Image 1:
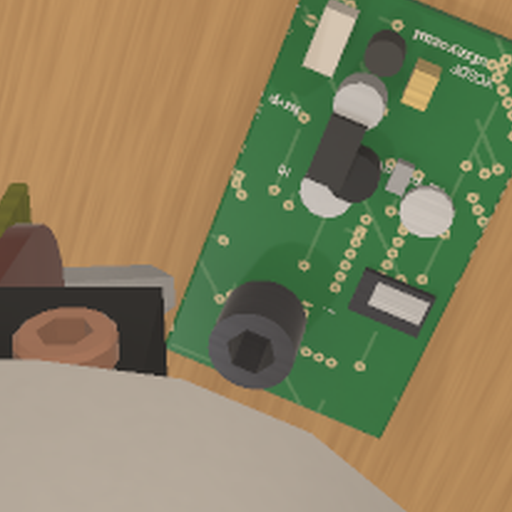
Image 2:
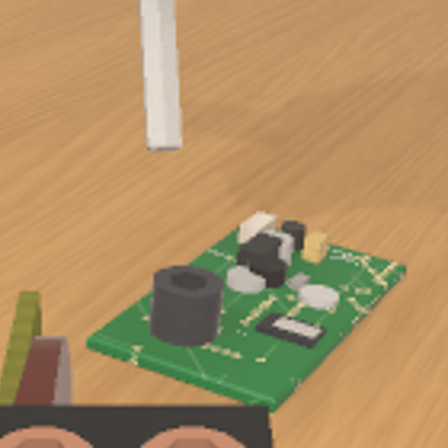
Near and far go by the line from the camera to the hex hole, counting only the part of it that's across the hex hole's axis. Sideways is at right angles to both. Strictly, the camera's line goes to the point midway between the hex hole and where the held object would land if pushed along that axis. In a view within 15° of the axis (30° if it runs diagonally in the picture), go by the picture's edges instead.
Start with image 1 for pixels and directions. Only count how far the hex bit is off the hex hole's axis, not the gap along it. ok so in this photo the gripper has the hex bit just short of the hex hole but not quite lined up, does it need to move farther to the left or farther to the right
farther to the right
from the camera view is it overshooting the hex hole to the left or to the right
to the left
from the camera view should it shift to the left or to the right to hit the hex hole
to the right
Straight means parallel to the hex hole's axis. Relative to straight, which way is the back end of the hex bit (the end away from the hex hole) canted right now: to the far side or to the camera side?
Camera side
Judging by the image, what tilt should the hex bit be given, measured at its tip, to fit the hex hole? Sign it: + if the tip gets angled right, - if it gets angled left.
-21°
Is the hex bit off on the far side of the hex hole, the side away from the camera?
No
